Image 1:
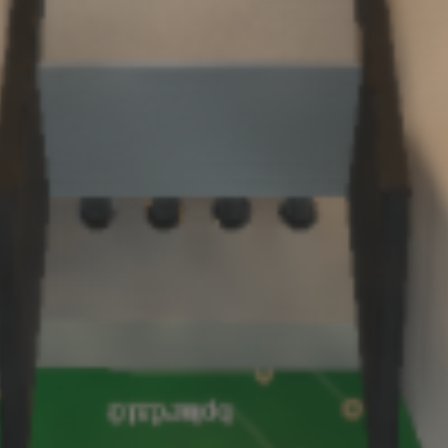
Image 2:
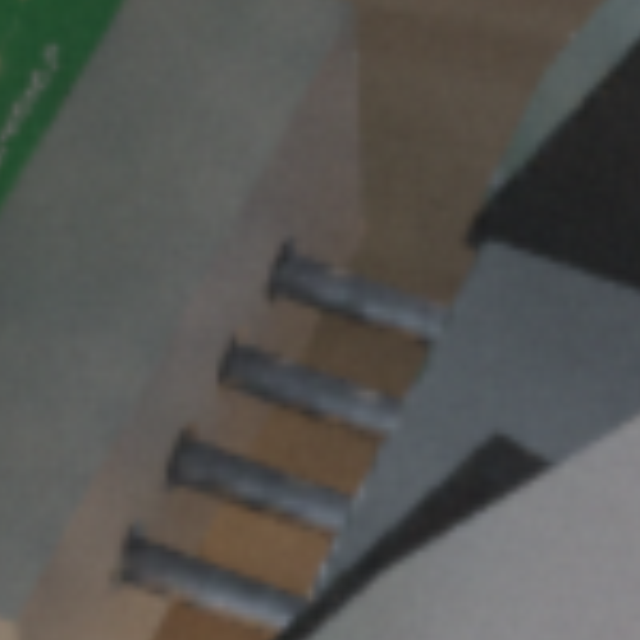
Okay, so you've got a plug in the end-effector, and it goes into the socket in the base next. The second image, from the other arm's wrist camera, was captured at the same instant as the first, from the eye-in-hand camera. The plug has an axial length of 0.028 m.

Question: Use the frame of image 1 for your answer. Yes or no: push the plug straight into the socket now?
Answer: Yes. It's lined up and straight, so slide it straight in.

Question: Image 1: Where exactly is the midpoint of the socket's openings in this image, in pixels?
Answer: (197, 211)

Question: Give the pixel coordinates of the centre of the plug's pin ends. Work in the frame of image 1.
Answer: (197, 207)

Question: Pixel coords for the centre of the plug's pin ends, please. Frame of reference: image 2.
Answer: (210, 413)

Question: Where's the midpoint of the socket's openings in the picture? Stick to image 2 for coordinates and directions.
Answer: (206, 409)

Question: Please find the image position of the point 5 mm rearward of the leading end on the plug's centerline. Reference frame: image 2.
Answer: (320, 452)

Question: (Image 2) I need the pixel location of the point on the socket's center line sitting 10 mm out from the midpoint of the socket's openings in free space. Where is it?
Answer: (427, 487)

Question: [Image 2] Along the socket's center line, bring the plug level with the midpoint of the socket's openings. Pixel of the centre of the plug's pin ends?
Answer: (206, 411)

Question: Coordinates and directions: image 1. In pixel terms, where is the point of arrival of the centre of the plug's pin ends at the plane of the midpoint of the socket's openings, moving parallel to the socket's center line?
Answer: (197, 208)
